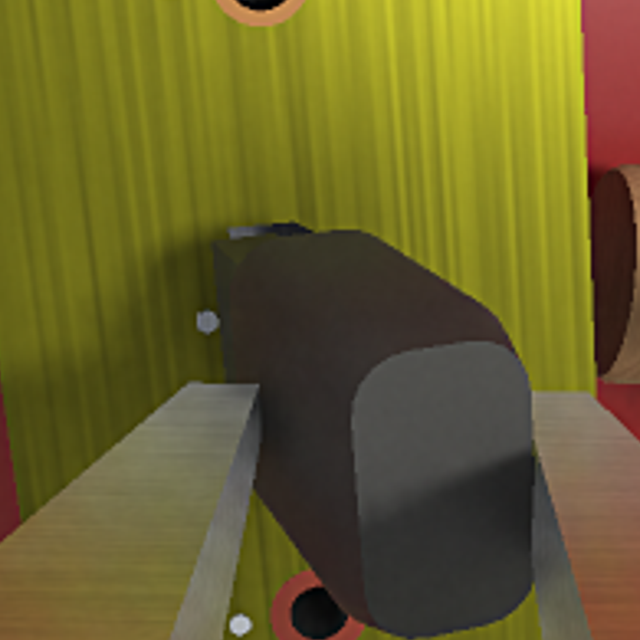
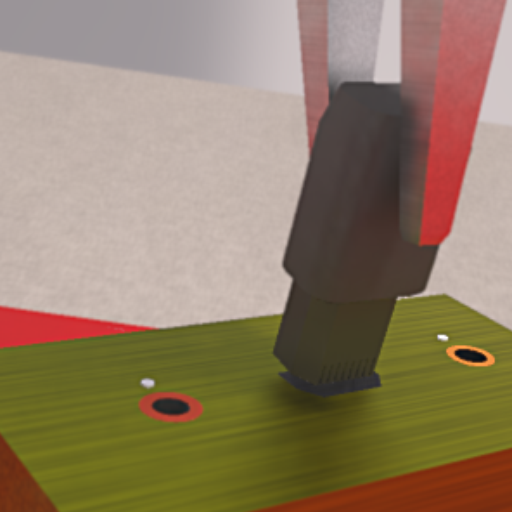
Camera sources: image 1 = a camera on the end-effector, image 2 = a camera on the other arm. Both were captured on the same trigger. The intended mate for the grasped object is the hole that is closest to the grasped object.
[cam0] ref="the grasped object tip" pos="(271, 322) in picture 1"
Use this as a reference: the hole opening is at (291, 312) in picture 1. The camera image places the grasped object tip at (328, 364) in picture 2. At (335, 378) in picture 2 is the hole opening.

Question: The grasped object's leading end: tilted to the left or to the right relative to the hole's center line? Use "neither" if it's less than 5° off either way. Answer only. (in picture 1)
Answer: left

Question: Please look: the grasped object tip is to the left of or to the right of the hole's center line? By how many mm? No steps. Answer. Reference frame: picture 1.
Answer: left, 2.0 mm

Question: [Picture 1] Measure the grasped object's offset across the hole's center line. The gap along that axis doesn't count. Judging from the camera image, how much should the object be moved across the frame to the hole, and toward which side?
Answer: 2.0 mm toward the right

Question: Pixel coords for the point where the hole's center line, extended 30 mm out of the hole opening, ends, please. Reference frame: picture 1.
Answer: (323, 411)

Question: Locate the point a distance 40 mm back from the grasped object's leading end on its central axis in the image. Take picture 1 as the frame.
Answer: (409, 455)

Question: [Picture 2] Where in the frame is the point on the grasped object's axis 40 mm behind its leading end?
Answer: (392, 147)

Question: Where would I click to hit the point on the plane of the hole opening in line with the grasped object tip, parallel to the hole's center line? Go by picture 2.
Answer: (327, 373)

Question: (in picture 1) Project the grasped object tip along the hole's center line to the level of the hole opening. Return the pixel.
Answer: (270, 317)
